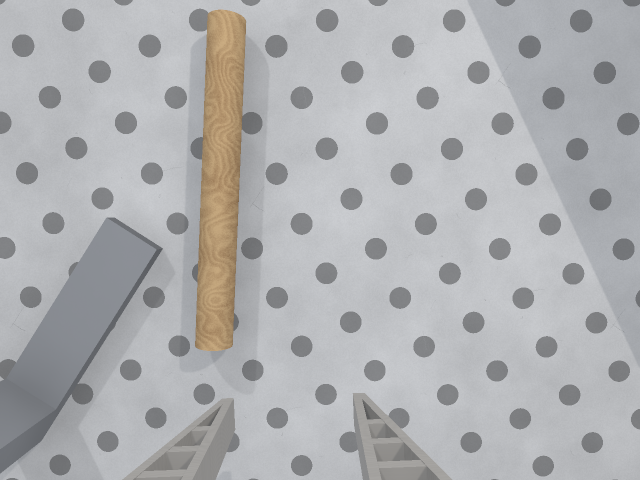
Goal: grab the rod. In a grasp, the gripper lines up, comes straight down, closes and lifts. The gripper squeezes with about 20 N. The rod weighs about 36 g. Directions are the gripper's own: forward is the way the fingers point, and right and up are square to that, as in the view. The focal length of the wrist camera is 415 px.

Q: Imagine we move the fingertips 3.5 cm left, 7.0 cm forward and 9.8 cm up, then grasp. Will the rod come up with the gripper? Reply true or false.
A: true
